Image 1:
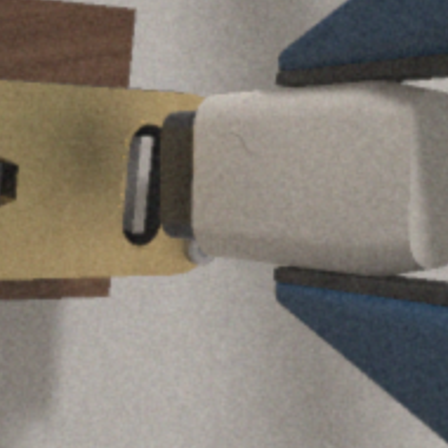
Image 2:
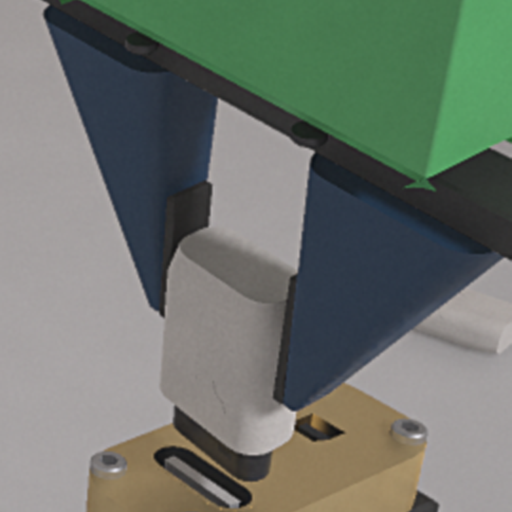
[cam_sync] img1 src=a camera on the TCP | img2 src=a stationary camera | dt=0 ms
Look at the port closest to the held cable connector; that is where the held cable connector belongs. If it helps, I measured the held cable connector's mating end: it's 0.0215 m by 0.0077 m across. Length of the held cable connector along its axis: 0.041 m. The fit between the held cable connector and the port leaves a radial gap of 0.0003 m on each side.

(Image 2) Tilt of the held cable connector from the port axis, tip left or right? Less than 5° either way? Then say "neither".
neither
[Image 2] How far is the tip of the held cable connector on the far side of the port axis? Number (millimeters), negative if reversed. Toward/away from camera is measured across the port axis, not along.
-2
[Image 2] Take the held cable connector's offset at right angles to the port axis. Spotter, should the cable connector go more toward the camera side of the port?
No
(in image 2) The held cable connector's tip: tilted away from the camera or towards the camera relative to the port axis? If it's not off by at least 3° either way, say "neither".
away
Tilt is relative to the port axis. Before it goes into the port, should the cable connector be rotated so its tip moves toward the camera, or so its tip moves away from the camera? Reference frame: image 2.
It should be rotated so its tip moves toward the camera.
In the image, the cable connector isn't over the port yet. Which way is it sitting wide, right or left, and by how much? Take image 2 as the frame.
Right, 3 mm
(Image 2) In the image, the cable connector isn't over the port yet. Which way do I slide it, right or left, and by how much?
Left, 3 mm
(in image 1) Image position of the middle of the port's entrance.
(145, 185)
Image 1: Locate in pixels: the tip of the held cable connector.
(175, 174)
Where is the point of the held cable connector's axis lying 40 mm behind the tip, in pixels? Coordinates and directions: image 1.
(431, 179)
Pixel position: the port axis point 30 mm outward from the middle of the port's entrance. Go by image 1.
(278, 214)
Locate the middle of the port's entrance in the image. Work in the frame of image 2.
(201, 476)
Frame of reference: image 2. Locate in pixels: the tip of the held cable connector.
(220, 445)
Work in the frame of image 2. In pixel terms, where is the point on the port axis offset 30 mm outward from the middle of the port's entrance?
(220, 333)
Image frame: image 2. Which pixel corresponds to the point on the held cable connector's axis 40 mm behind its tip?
(240, 266)
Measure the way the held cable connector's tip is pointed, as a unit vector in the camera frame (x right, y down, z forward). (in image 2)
[0.06, 0.77, 0.63]
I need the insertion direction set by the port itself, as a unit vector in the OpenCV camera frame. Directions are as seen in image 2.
[0.00, 0.87, 0.49]
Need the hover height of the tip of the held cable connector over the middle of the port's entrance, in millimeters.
8 mm
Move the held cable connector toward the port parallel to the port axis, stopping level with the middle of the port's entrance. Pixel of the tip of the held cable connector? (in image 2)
(215, 483)
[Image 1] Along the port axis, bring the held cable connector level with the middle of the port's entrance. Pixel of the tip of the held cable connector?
(144, 169)
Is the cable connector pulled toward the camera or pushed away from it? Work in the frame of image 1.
pulled
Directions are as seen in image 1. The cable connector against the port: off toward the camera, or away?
toward the camera
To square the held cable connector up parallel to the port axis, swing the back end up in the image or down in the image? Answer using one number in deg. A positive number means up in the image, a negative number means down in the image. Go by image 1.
-8
